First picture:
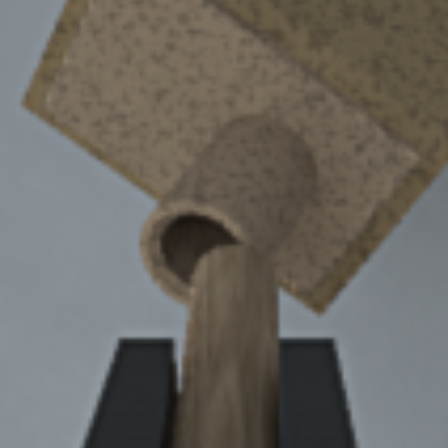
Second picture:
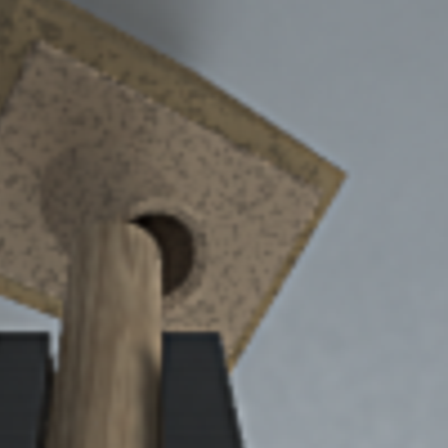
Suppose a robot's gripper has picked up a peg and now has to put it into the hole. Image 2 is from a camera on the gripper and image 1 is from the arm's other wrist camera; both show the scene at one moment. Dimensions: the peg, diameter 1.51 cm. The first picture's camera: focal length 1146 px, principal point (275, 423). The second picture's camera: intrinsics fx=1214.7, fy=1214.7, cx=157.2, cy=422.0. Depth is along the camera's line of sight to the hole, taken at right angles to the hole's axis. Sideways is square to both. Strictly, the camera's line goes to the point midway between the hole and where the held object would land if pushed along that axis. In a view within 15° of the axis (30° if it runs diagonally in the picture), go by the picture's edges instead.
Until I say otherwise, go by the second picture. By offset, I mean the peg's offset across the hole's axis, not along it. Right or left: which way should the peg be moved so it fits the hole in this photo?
right

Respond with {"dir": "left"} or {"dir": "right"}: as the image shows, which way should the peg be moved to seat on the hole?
{"dir": "right"}

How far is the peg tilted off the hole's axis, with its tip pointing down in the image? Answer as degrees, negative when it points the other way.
-5.7

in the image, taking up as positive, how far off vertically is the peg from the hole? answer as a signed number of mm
+1.9 mm

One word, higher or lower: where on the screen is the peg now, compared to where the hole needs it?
higher

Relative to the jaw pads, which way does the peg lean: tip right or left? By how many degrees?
0.0°

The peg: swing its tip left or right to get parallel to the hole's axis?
left

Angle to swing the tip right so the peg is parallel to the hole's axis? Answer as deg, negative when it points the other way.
-18.5
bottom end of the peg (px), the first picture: (235, 283)
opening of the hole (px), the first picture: (198, 258)
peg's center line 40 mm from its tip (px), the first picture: (227, 413)
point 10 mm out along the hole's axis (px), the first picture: (177, 289)
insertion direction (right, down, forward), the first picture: [0.32, -0.62, 0.72]
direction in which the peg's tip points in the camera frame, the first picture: [0.00, -0.58, 0.82]
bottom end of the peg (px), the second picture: (114, 262)
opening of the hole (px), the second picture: (154, 261)
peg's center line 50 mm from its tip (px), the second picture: (103, 441)
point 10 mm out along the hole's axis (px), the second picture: (174, 283)
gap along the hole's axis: 2.7 mm
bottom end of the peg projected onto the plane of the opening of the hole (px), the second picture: (110, 256)
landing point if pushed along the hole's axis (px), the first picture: (240, 275)
